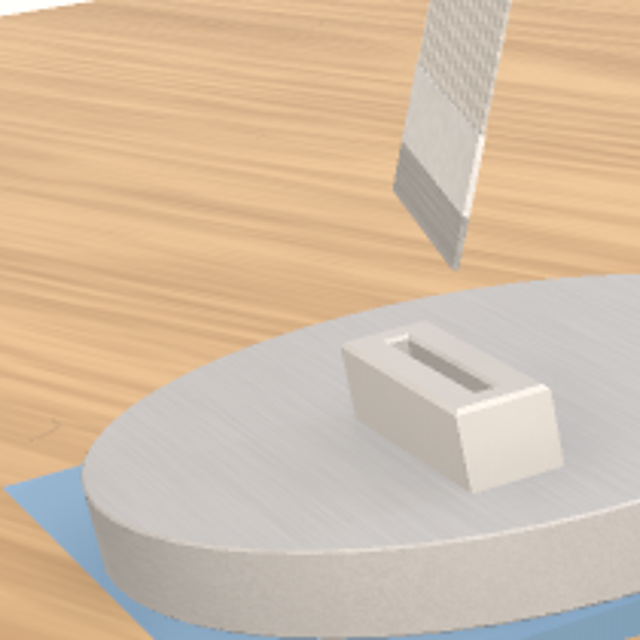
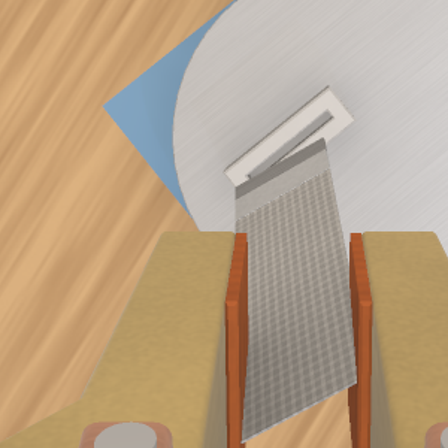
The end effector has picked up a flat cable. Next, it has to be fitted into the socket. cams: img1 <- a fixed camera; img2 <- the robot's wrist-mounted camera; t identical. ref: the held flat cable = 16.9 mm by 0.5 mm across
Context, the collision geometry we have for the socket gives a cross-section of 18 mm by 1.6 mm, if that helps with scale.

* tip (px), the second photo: (279, 163)
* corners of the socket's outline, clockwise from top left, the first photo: (388, 340), (406, 335), (496, 385), (476, 391)
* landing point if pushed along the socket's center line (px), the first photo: (452, 368)
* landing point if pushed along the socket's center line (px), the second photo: (280, 155)
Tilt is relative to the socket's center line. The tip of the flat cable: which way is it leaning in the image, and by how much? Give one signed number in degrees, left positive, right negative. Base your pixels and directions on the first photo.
22°
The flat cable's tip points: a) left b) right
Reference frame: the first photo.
a
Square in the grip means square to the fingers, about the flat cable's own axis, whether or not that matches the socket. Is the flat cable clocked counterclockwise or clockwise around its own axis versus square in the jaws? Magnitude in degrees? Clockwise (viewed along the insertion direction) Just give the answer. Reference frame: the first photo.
counterclockwise, 31 degrees
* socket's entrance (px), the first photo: (440, 362)
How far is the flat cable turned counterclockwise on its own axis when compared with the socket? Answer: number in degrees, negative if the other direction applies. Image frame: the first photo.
-7
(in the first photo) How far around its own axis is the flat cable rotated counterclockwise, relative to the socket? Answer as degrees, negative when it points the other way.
-7
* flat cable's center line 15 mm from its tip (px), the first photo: (463, 29)
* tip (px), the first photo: (424, 229)
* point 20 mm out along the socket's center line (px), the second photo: (289, 162)
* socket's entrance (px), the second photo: (289, 146)
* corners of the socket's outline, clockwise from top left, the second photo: (246, 175), (327, 110), (332, 118), (252, 183)
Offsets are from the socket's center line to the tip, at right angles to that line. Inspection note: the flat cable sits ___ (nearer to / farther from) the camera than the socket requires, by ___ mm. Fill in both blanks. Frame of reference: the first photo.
Nearer to, 2 mm
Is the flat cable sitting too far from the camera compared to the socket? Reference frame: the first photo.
No
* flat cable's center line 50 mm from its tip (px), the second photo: (299, 384)
